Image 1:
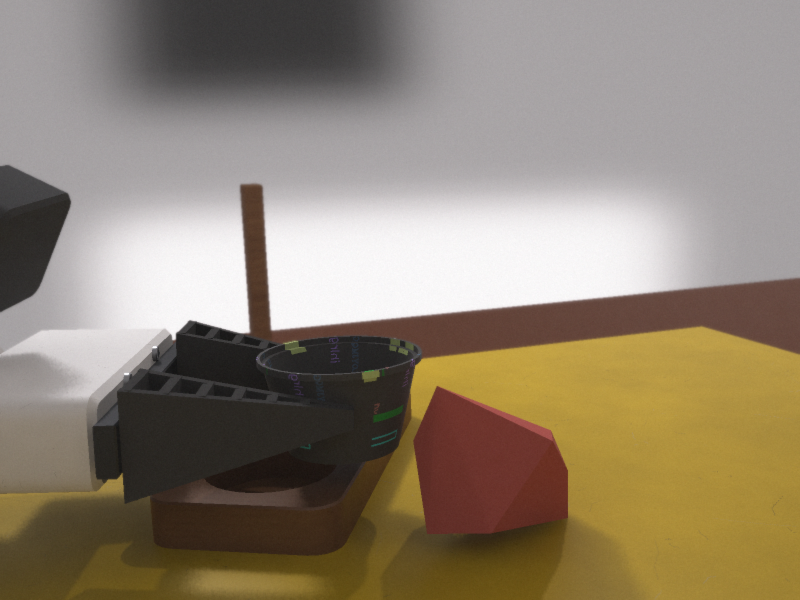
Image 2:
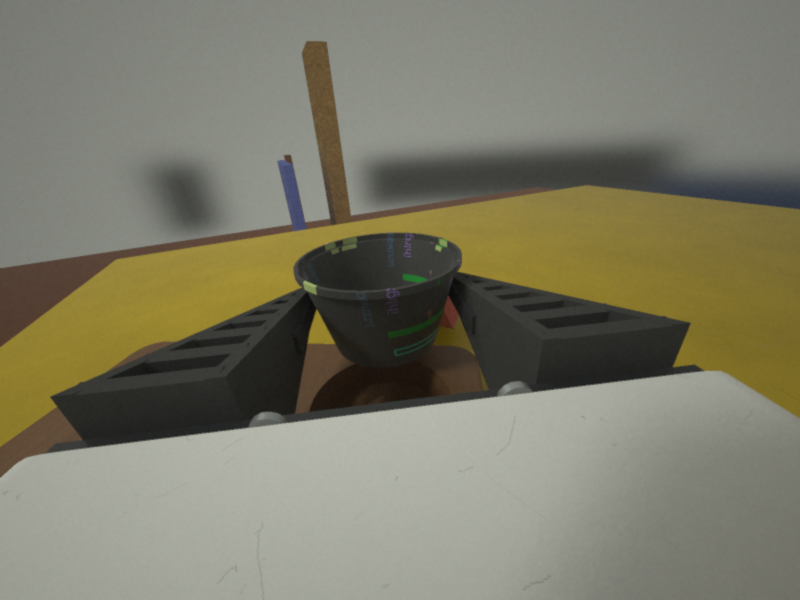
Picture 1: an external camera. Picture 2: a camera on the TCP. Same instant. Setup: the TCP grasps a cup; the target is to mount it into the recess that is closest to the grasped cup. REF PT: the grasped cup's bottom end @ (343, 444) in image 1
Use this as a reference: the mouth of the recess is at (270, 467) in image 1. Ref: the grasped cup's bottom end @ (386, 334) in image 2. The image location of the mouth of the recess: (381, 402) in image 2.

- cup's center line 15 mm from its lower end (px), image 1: (341, 398)
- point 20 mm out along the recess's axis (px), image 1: (266, 407)
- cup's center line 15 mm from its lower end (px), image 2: (382, 297)
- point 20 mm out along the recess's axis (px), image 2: (373, 348)
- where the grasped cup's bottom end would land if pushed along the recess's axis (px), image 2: (388, 352)
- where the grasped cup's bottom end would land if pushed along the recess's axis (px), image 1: (344, 467)

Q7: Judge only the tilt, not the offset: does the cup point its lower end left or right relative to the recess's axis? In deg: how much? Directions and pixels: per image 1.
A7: 0 degrees

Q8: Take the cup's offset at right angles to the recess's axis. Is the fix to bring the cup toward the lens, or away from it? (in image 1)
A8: Away from the lens, 6 mm.

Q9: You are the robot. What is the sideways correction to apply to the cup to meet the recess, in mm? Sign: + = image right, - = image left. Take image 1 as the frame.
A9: -24 mm

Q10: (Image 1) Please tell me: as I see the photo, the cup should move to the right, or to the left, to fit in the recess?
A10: To the left
